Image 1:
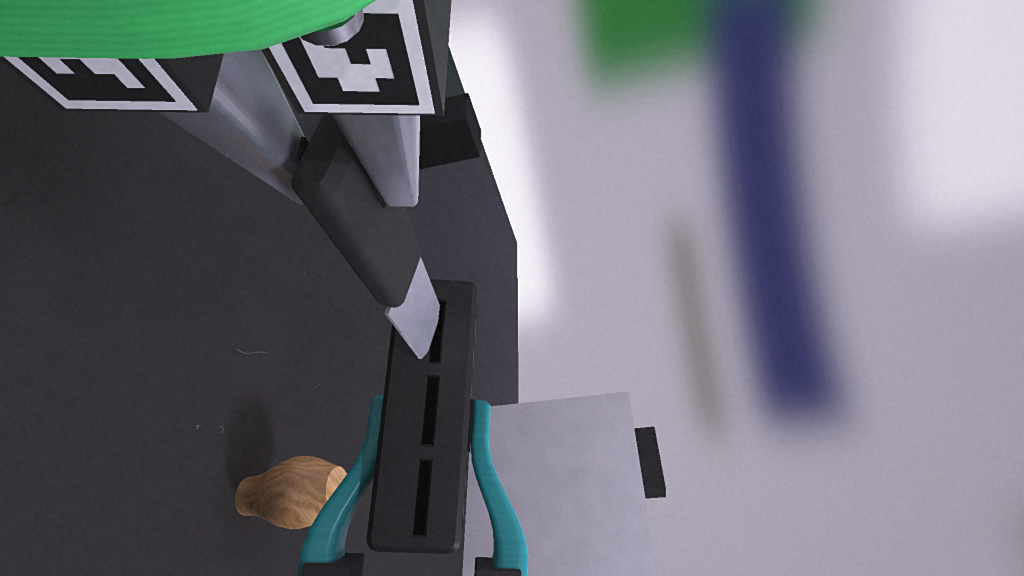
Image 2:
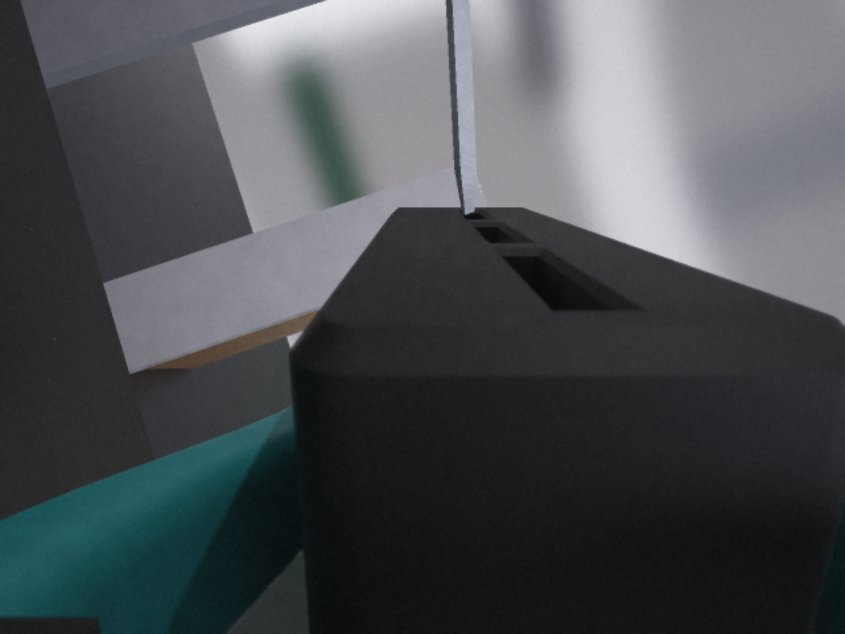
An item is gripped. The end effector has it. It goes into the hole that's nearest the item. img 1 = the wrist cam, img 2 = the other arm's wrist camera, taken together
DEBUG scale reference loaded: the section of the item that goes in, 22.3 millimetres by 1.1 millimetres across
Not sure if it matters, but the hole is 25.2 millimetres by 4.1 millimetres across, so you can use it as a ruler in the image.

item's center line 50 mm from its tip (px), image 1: [410, 295]
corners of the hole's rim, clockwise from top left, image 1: [434, 300], [444, 301], [439, 362], [428, 361]
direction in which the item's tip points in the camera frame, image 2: [0.07, 0.97, 0.23]
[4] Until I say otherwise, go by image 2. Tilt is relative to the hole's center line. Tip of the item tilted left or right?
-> Right
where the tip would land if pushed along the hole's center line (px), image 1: [432, 336]
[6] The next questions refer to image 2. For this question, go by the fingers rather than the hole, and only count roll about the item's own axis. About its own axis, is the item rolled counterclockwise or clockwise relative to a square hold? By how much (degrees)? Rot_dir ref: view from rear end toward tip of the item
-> clockwise, 15°
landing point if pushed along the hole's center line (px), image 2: [468, 214]
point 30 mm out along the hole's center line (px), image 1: [431, 311]
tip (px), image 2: [468, 213]
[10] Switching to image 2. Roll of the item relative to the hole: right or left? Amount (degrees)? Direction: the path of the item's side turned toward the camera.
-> left, 13°
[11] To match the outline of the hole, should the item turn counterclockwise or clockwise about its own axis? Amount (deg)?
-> counterclockwise, 13°
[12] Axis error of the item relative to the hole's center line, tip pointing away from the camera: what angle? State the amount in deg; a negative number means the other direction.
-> -2
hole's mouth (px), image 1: [436, 330]
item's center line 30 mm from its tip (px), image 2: [460, 46]
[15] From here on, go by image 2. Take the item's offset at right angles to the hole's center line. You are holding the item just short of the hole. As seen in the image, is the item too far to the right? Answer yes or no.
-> No
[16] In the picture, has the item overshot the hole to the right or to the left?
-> It has overshot to the left.
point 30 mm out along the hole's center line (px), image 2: [479, 49]
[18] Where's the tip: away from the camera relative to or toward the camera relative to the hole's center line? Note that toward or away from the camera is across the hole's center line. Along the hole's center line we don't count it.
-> toward
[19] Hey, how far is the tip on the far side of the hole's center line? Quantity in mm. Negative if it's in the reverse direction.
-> -3
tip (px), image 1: [432, 336]
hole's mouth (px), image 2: [475, 213]
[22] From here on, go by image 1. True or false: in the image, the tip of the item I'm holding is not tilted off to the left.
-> True
